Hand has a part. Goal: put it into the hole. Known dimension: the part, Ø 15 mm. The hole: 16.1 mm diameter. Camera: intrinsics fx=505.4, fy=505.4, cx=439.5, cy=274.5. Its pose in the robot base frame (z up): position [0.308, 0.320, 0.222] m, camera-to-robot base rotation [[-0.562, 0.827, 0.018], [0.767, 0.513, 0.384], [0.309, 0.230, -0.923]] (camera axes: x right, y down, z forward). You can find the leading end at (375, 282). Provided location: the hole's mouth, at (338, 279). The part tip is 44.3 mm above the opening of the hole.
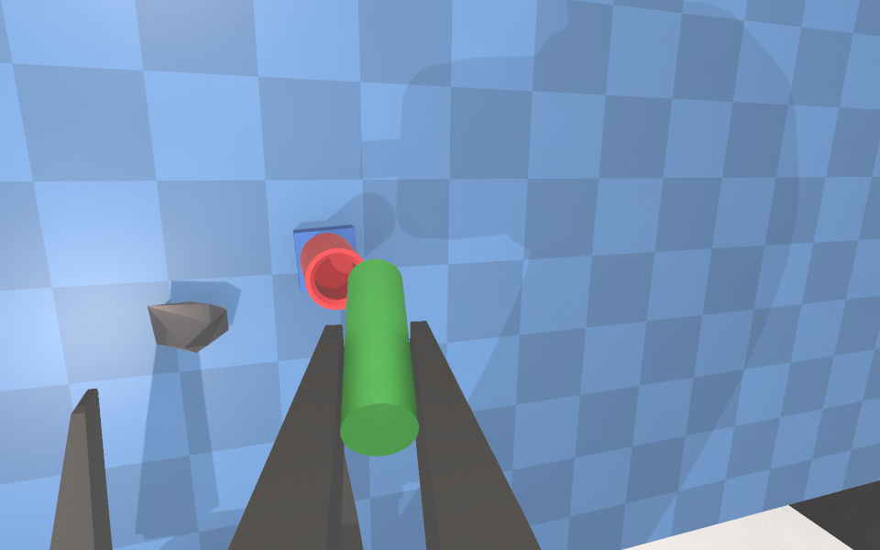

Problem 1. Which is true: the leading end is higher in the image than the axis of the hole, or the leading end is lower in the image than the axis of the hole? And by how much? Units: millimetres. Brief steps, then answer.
Leading end at (375, 282), hole at (338, 279)
Gap along the axis ≈ 44.3 mm
Pushed straight in, it lands at (351, 252)
Its miss has a component of 26.4 px up in the image
Scale that way ≈ 2.73 px/mm
Offset = 26.4 / 2.73 = 9.7 mm
Answer: 9.7 mm higher

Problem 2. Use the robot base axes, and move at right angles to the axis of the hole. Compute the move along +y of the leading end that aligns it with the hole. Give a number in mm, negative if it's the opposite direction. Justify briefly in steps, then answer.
Move right ≈ -5.2 mm, along [-0.59, 0.81, 0.00]
Move down in the image ≈ 9.7 mm, along [0.81, 0.59, 0.00]
y: -5.2 × 0.81 + 9.7 × 0.59 = 1.5 mm
Answer: 1.5

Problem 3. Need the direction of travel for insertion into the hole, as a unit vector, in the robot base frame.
[0.00, 0.00, -1.00]

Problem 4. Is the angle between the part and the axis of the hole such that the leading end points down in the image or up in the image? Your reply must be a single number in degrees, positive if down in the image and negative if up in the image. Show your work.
Leading end at (375, 282)
50 mm back along its center line: (379, 425)
If it were straight, that would be at (427, 348)
The difference has a component of 79.0 px down in the image
At about 4.86 px/mm, that's 79.0 / 4.86 = 16.3 mm
Its back end leans asin(16.3 / 50) = 19° that way, so its leading end points up in the image
Answer: -19

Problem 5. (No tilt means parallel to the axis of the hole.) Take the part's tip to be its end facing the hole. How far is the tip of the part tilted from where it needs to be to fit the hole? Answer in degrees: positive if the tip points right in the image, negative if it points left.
+10°

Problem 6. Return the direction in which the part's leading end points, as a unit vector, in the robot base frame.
[-0.36, -0.05, -0.93]

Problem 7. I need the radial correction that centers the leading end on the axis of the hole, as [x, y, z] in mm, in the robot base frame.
[10.9, 1.5, 0.0]

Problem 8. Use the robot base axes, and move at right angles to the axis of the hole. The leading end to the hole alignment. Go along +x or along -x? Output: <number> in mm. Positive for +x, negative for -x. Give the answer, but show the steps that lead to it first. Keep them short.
Move right ≈ -5.2 mm, along [-0.59, 0.81, 0.00]
Move down in the image ≈ 9.7 mm, along [0.81, 0.59, 0.00]
x: -5.2 × -0.59 + 9.7 × 0.81 = 10.9 mm
Answer: 10.9

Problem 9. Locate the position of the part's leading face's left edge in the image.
(347, 281)

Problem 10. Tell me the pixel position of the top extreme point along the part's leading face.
(374, 259)

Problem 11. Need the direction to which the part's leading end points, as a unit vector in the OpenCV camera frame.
[-0.12, -0.54, 0.83]

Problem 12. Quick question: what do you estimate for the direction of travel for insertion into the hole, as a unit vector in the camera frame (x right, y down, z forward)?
[-0.31, -0.23, 0.92]

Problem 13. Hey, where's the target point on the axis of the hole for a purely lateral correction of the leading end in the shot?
(357, 317)
